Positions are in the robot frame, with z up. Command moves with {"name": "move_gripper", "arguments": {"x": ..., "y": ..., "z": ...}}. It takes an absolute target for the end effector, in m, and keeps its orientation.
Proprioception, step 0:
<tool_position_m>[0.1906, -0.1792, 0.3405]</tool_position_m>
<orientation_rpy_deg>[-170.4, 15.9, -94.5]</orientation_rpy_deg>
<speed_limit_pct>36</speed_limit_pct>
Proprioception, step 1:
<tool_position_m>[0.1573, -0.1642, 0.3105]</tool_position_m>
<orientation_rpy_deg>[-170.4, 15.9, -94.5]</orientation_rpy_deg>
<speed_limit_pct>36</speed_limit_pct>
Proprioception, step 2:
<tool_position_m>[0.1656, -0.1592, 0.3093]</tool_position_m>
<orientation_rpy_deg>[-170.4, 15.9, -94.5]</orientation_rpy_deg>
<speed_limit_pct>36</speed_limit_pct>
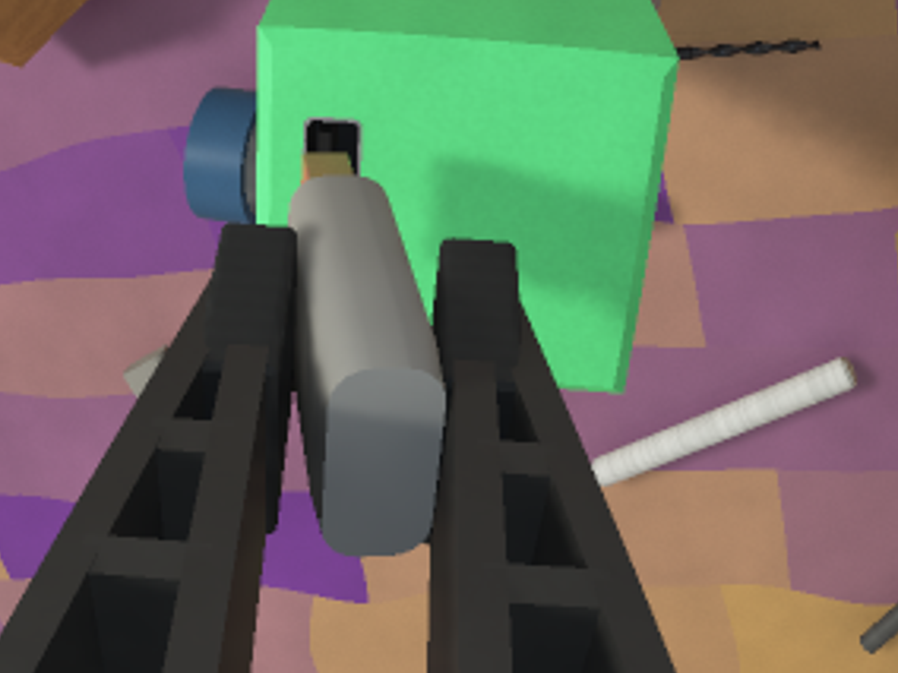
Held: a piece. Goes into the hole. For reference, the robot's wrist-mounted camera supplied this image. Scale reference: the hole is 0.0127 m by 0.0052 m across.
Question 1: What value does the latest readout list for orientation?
[-170.4, 15.9, -94.5]

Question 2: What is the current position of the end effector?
[0.1656, -0.1592, 0.3093]

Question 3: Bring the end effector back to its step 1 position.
{"name": "move_gripper", "arguments": {"x": 0.1573, "y": -0.1642, "z": 0.3105}}
